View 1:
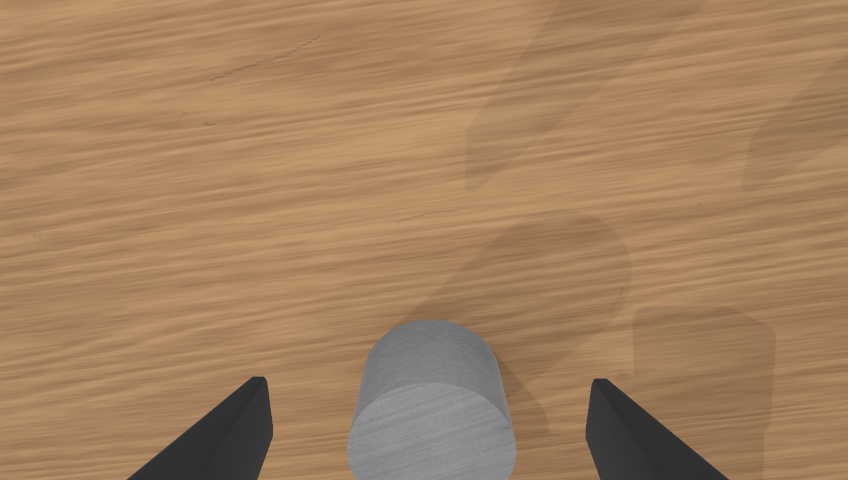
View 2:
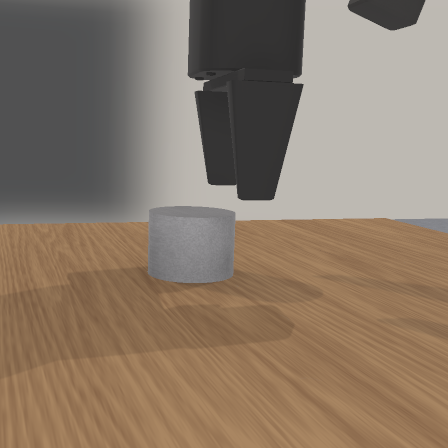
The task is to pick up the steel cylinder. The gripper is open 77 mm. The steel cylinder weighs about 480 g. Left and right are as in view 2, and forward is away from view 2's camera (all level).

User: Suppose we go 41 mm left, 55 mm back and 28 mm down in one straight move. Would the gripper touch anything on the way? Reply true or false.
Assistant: true
